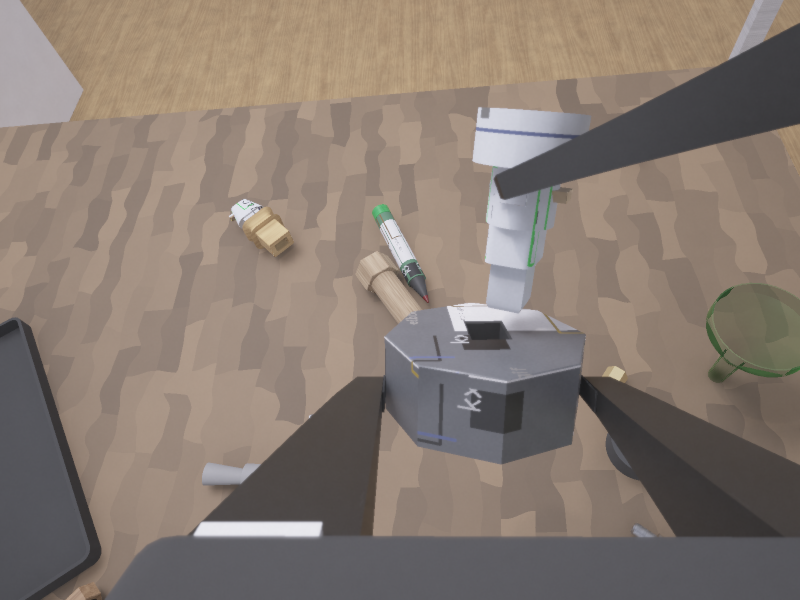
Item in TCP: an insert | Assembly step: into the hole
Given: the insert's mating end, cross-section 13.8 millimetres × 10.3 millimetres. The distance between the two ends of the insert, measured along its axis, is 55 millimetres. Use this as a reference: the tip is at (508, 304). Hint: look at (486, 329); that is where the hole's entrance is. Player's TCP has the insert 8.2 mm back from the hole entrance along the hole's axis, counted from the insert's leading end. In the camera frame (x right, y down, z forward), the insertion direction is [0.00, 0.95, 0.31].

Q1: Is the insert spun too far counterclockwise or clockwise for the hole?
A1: Clockwise

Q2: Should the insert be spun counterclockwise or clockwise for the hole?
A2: Counterclockwise

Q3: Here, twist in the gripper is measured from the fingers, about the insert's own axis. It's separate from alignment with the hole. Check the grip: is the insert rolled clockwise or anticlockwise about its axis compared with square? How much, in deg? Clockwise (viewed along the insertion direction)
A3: 0°
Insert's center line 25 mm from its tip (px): (519, 222)

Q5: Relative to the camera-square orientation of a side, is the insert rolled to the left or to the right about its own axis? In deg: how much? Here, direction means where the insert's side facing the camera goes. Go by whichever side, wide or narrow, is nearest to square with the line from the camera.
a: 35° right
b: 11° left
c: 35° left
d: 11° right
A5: b

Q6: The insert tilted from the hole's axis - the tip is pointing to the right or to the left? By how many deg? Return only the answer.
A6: 4° left

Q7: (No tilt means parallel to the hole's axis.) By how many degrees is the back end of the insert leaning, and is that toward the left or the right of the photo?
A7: 4°, toward the right.
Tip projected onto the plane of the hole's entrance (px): (506, 330)
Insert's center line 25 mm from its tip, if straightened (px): (513, 222)
